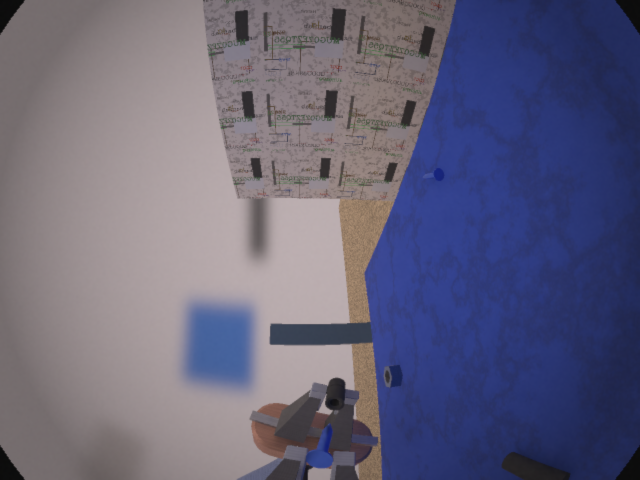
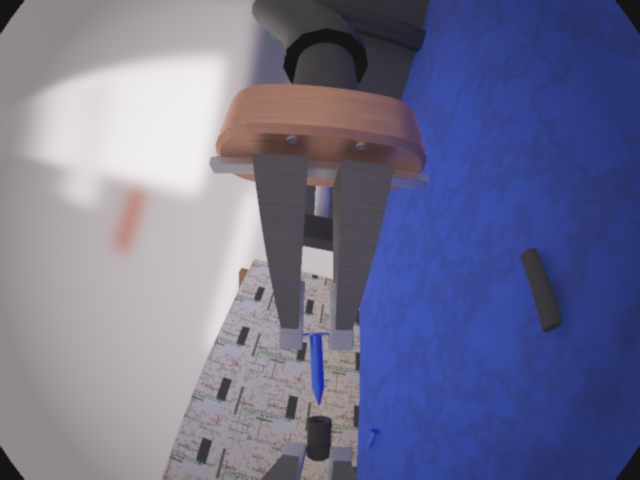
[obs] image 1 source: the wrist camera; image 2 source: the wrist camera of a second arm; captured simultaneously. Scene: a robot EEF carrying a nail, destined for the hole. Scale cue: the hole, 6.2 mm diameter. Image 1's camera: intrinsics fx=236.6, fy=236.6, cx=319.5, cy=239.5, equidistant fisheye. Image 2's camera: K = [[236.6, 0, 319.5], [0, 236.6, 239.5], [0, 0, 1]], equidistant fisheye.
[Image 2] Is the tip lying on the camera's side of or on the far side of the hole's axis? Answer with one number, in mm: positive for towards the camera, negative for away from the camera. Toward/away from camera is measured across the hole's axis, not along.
8

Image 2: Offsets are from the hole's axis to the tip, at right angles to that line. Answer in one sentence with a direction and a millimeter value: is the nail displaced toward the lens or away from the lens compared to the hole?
It is displaced 8 mm toward the lens.

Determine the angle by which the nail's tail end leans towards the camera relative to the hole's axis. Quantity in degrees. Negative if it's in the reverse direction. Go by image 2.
-9

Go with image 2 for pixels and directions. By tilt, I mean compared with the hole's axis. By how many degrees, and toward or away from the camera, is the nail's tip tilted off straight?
9 degrees, toward the camera.

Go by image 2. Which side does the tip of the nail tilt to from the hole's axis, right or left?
Right

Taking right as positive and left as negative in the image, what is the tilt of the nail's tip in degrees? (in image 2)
4°

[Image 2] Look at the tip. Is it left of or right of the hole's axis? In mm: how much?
Left, 1 mm
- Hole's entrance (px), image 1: [334, 403]
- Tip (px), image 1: [329, 423]
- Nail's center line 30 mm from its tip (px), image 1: [320, 454]
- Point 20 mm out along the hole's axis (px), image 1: [331, 425]
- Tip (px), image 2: [318, 405]
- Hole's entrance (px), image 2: [319, 419]
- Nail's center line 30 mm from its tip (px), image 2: [316, 343]
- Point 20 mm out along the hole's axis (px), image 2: [320, 383]
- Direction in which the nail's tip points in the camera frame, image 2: [0.05, 0.88, -0.48]
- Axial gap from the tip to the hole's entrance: 11 mm
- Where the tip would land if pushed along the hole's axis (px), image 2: [318, 426]
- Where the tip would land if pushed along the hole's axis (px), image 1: [331, 412]

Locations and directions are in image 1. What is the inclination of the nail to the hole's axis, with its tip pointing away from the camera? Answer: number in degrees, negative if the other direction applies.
10

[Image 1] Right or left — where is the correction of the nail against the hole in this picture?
Right

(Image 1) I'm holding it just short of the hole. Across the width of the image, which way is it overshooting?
To the left.
